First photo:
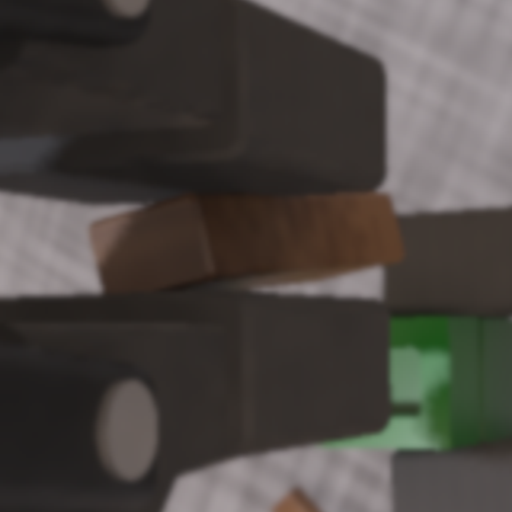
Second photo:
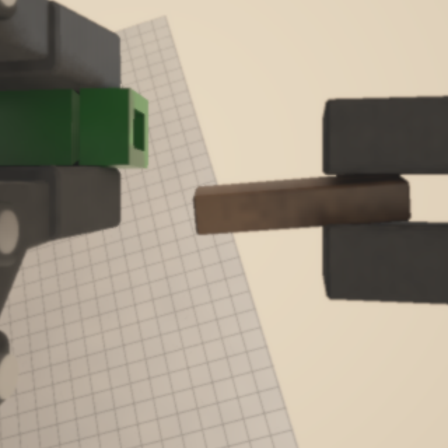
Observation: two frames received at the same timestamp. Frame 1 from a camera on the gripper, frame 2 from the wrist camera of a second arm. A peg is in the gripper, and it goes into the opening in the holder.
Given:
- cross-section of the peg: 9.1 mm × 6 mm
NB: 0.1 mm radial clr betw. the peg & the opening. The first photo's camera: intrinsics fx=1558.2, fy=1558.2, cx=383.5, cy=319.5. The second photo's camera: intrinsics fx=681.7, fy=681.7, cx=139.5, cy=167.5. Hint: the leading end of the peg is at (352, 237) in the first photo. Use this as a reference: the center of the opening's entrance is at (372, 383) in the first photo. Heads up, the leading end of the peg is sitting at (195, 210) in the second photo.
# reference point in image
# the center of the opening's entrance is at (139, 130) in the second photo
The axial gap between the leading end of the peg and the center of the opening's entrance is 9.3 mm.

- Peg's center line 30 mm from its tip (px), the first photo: (149, 251)
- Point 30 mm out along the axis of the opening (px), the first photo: (206, 395)
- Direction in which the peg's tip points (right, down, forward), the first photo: [0.43, -0.08, 0.90]
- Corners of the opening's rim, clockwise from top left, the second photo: (133, 107), (145, 114), (145, 151), (133, 148)
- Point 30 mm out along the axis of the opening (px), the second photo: (335, 128)
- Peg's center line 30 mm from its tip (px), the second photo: (401, 194)
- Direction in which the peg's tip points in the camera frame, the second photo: [-0.98, 0.08, 0.15]
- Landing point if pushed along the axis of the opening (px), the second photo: (135, 209)
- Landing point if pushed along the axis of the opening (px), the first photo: (395, 243)

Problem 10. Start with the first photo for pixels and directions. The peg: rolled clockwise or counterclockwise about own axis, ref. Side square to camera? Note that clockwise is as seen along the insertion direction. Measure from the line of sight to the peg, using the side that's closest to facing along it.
Counterclockwise

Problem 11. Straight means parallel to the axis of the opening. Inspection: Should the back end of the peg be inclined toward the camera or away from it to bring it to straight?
The back end should be inclined 2.4° toward the camera.

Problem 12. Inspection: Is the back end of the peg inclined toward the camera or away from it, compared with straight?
The back end is inclined 2.4° away from the camera.

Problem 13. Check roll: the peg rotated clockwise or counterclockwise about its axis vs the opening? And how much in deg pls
Counterclockwise, 10.9°

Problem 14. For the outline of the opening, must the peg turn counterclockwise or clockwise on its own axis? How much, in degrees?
Clockwise, 10.9°

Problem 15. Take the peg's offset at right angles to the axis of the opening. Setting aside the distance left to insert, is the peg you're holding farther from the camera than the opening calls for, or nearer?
Nearer

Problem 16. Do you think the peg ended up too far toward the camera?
Yes

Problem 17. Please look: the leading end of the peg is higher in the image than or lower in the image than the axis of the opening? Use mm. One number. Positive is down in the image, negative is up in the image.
-12.6

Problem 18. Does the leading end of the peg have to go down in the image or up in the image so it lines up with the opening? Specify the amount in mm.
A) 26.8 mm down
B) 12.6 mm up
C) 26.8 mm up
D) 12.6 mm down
D

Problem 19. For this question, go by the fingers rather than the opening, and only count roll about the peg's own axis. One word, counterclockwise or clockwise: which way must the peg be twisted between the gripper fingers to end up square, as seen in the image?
clockwise

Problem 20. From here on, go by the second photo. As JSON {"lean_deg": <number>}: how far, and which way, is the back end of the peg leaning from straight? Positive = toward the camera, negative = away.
{"lean_deg": -2.8}

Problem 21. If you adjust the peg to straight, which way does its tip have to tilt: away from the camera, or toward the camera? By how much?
Away from the camera, 2.8 degrees
